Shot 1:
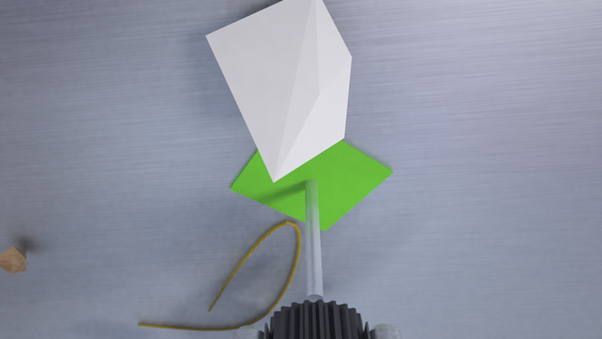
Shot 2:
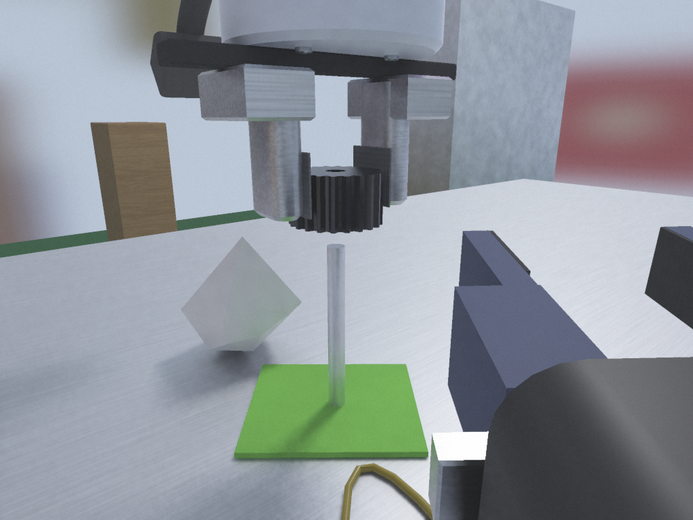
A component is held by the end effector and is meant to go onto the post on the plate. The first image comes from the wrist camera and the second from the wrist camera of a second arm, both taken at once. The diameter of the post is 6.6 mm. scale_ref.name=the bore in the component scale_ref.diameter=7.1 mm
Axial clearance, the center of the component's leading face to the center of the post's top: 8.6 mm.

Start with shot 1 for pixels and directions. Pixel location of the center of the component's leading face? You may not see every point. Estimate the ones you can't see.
(315, 321)

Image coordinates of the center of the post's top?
(314, 298)

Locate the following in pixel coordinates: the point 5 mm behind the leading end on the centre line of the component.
(316, 335)

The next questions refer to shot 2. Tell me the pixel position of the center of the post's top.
(335, 246)

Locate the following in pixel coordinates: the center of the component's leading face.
(335, 222)

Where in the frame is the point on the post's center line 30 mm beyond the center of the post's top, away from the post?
(335, 161)

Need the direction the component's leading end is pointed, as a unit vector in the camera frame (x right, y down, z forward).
[0.00, 0.96, 0.29]

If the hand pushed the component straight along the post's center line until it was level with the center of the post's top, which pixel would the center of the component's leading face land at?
(336, 245)

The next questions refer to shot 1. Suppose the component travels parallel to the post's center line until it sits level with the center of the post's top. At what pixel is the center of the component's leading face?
(315, 298)

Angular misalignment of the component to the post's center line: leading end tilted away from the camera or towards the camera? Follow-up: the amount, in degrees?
0 degrees

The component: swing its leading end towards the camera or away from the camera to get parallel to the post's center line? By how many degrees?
0 degrees
